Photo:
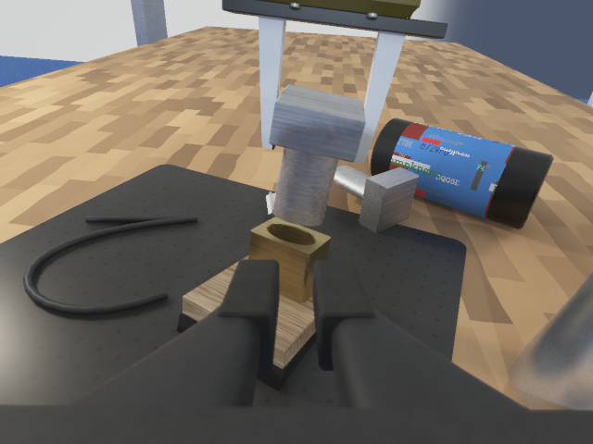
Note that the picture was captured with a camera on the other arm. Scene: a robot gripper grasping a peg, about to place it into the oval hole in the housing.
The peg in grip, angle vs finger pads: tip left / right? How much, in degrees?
left, 4°
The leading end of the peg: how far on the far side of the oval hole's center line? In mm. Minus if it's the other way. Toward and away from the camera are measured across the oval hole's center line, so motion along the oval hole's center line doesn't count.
6
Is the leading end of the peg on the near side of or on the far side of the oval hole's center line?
far side
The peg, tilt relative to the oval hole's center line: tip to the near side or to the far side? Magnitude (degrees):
far side, 5°
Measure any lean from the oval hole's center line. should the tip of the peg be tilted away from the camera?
no
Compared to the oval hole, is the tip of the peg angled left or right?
Left.
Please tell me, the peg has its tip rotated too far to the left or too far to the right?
Too far to the left.
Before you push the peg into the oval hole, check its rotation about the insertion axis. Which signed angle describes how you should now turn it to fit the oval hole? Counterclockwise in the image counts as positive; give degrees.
-25°
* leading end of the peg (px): (297, 216)
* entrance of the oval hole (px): (291, 233)
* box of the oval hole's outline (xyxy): [267, 224, 315, 244]
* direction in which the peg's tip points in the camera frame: [-0.18, 0.84, 0.51]
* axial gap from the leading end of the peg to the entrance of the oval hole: 9 mm
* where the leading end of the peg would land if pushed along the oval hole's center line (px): (295, 229)
